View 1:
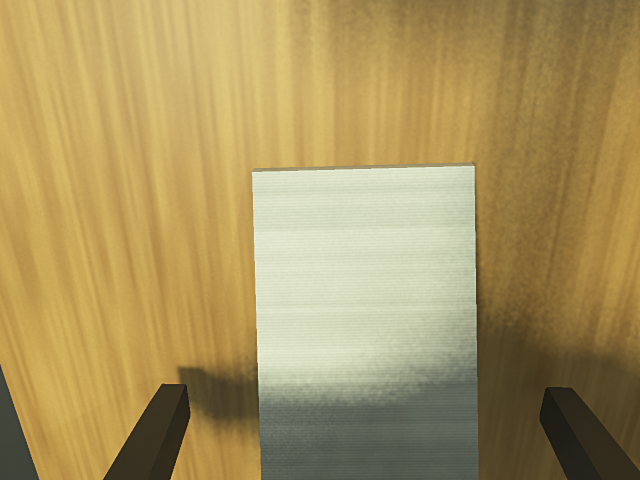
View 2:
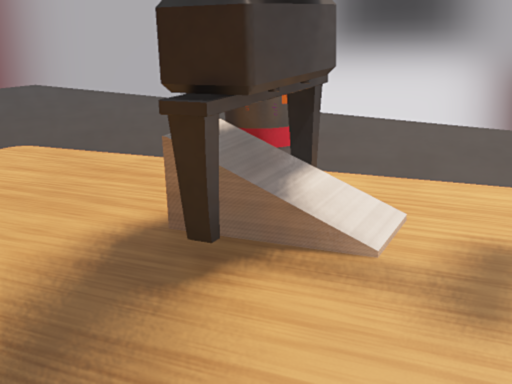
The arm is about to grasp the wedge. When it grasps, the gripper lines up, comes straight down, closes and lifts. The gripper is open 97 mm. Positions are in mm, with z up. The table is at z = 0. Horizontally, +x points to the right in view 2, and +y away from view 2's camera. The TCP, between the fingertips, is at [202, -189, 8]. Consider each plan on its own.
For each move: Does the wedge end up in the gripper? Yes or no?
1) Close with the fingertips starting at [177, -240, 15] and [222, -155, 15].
Yes
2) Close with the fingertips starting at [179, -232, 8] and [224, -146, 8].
Yes
